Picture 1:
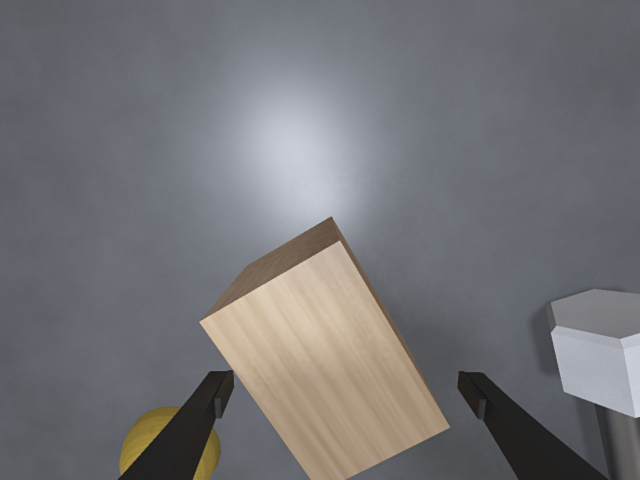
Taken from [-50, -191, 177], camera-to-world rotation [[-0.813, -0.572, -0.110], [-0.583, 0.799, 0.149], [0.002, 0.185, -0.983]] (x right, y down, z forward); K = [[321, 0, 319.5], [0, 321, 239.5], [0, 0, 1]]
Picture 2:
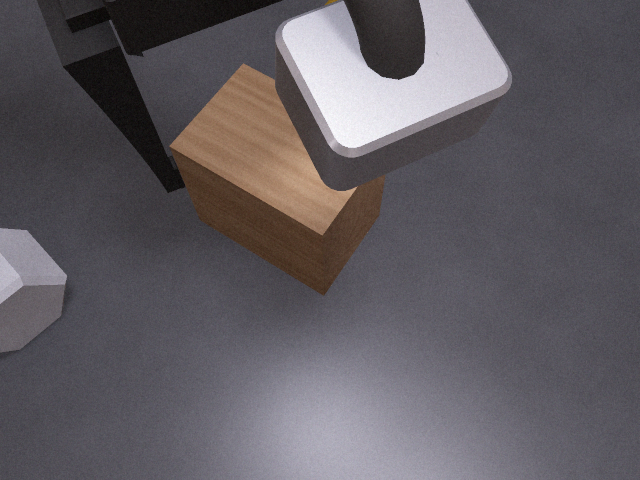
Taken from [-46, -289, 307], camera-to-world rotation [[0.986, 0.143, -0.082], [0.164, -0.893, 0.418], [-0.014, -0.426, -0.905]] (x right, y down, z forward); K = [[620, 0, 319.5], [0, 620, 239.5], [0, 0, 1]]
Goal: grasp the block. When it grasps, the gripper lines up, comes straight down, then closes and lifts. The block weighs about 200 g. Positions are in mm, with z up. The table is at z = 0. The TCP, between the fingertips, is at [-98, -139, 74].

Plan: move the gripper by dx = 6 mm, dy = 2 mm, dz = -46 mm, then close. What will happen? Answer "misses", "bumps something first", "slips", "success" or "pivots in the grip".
success

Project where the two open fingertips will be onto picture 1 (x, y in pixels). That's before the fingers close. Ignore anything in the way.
[246, 318] and [406, 319]

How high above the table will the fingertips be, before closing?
28 mm
